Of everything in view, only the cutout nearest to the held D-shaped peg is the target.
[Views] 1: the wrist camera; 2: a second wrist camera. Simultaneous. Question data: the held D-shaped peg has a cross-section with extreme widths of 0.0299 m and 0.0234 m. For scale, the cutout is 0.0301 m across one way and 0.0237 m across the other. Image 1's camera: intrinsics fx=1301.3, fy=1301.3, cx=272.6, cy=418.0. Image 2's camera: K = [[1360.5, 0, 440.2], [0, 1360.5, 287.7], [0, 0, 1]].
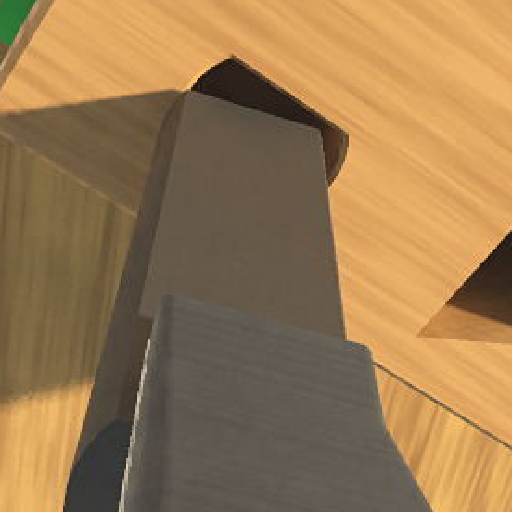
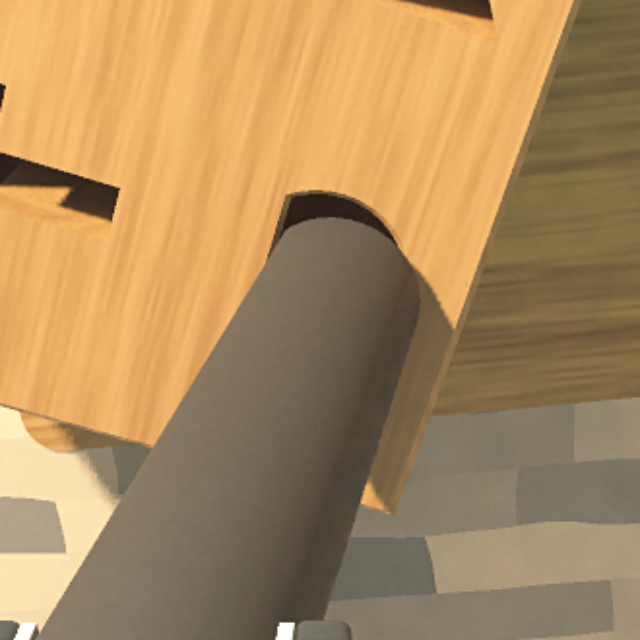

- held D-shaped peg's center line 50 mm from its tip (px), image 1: [233, 256]
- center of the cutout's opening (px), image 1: [260, 136]
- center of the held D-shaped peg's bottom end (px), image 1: [239, 154]
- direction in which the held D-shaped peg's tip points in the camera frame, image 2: [0.12, -0.40, 0.91]
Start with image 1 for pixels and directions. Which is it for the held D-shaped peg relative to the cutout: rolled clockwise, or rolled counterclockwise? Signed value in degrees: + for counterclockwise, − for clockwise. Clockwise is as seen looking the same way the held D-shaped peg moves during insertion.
18
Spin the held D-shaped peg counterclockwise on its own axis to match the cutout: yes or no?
no
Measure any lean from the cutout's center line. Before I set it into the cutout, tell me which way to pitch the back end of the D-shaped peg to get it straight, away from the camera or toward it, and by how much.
Away from the camera by 7°
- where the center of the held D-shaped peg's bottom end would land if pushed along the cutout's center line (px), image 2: [337, 290]
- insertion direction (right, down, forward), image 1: [0.01, -0.57, 0.82]
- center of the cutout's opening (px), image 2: [318, 276]
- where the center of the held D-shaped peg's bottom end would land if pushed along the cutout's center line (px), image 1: [240, 148]
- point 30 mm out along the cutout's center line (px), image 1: [256, 210]
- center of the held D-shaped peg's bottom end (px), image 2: [336, 296]
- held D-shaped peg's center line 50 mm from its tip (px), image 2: [270, 438]
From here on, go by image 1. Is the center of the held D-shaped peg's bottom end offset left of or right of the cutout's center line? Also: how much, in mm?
left, 3.4 mm
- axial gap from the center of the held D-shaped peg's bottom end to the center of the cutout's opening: 2.8 mm
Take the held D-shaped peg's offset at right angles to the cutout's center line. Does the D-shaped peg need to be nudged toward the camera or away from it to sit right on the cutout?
Toward it
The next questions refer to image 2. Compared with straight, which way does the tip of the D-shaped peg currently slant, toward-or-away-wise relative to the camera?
Toward the camera
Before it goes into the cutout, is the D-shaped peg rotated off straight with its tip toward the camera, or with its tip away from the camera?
It's rotated with its tip toward the camera.
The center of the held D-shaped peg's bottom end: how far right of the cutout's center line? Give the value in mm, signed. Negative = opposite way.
3.7
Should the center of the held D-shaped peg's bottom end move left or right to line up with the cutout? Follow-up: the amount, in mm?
left, 3.7 mm
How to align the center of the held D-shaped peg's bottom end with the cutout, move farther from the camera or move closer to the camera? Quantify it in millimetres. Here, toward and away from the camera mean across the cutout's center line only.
closer, 2.0 mm
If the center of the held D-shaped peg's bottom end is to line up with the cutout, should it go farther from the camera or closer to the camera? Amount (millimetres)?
closer, 2.0 mm
